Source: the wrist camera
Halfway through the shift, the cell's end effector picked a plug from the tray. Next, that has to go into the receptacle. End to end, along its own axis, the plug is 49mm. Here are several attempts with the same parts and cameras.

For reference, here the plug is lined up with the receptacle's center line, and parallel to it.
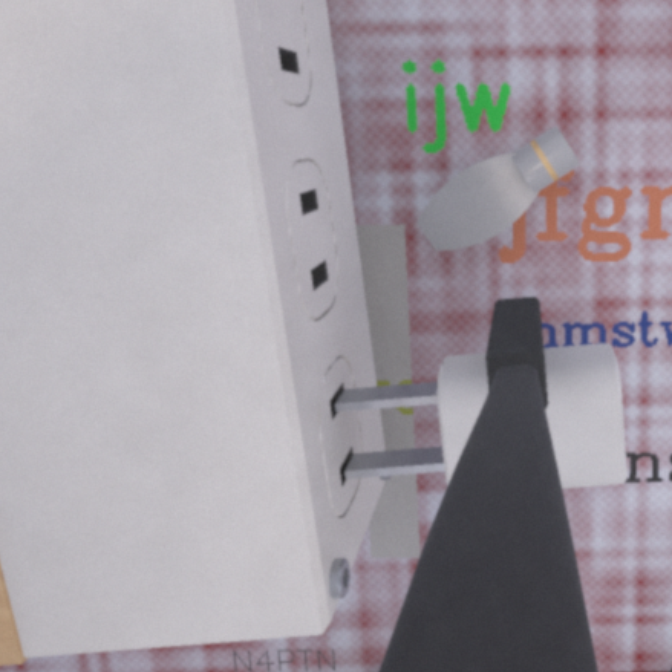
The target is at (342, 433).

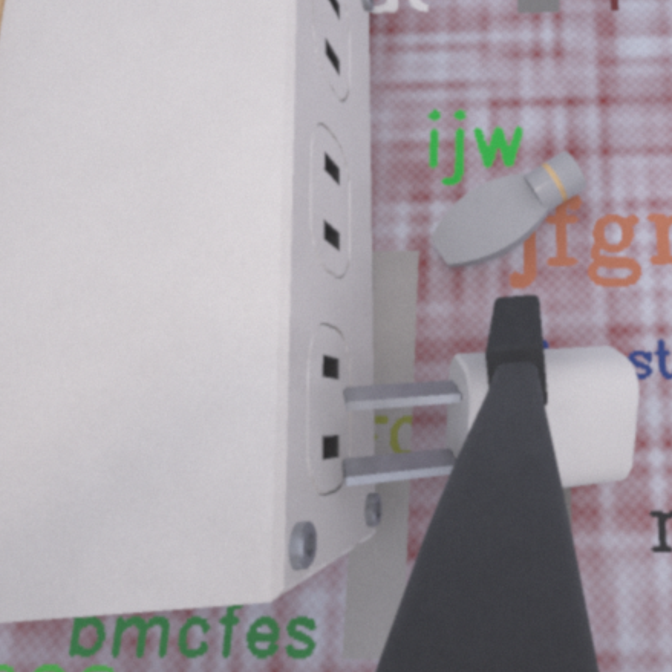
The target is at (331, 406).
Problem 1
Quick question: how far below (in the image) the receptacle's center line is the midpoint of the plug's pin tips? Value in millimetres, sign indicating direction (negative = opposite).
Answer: +5
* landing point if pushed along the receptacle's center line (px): (331, 436)

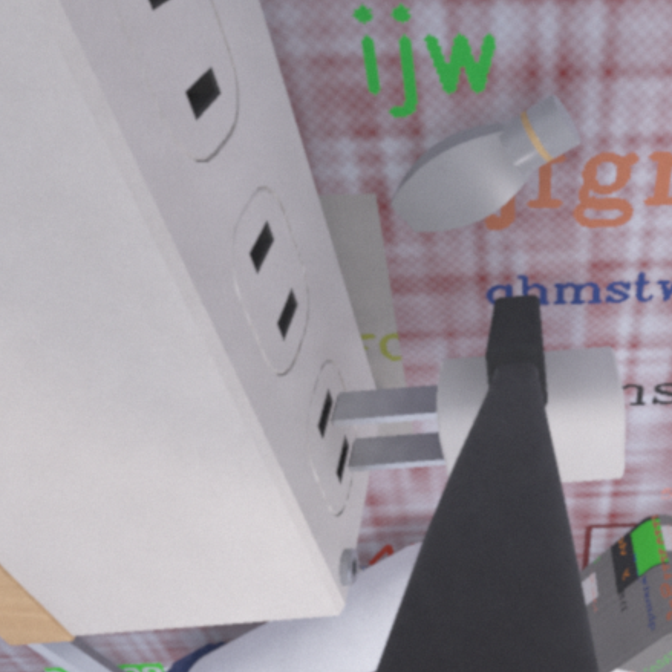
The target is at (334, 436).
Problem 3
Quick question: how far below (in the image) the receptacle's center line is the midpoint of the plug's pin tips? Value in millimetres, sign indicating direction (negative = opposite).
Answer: -1
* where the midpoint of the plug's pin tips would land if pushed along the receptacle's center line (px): (335, 433)

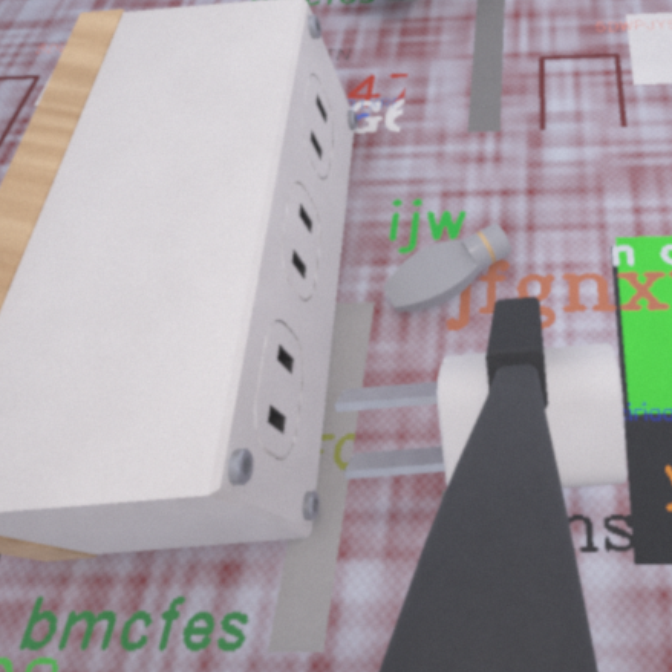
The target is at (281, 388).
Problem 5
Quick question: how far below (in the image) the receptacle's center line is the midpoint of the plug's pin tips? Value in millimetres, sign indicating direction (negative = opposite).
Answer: +9
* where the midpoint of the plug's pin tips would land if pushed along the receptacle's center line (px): (250, 441)

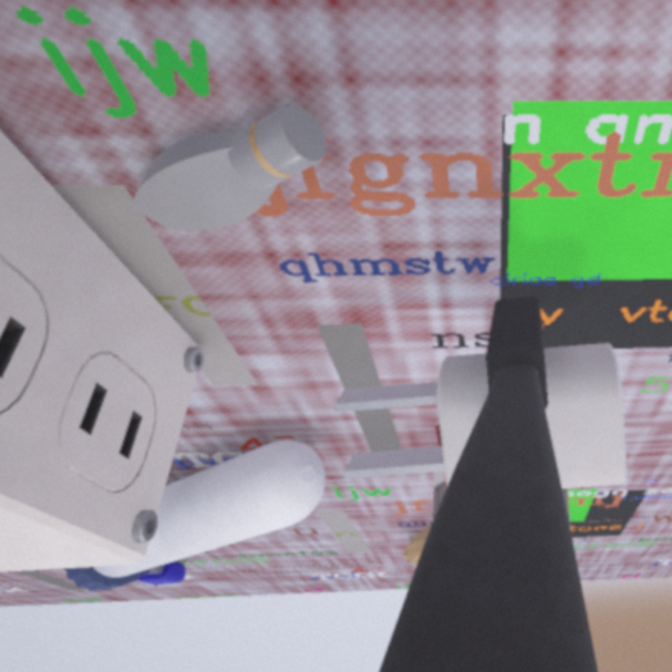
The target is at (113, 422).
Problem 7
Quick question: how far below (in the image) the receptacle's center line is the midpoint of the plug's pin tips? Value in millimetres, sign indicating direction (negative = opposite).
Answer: +4
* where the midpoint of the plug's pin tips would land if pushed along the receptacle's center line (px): (104, 446)

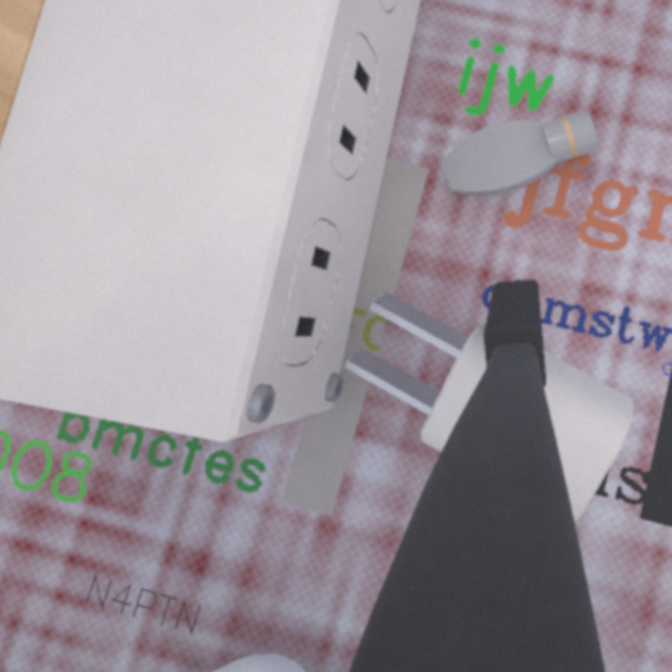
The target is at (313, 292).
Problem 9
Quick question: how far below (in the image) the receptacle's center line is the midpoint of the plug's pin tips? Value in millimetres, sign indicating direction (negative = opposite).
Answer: +5
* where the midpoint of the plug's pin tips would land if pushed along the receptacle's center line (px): (311, 318)

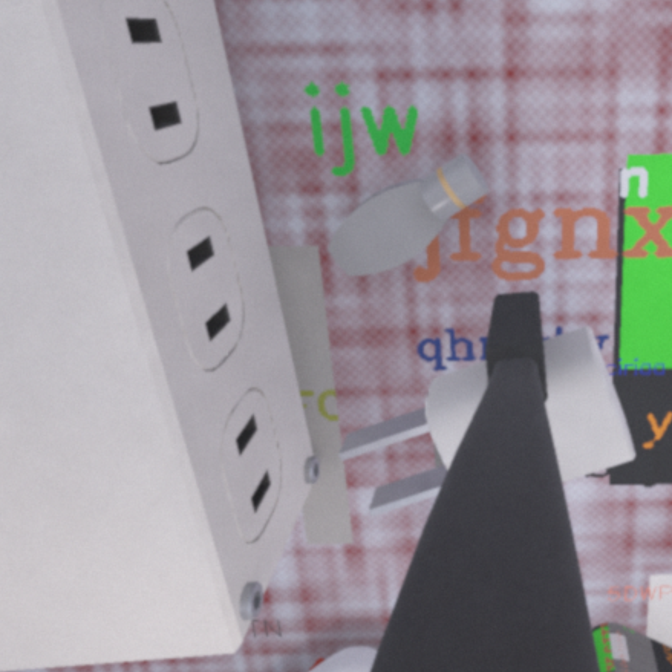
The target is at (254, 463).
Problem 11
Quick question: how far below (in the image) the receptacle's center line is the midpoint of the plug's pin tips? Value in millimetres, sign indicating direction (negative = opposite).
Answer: +4
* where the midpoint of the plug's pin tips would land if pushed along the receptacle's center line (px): (249, 483)

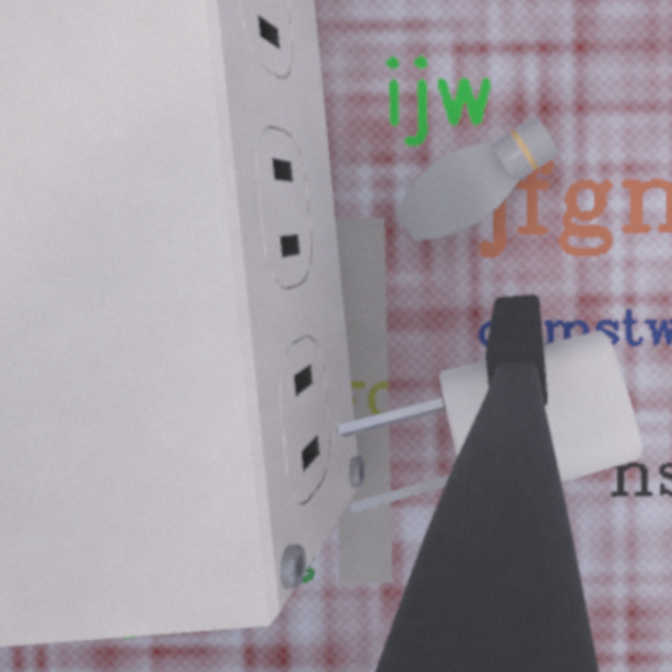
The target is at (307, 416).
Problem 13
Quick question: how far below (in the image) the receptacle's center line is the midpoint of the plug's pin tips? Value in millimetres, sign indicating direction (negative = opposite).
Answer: +9
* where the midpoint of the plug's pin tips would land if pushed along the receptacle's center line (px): (311, 472)
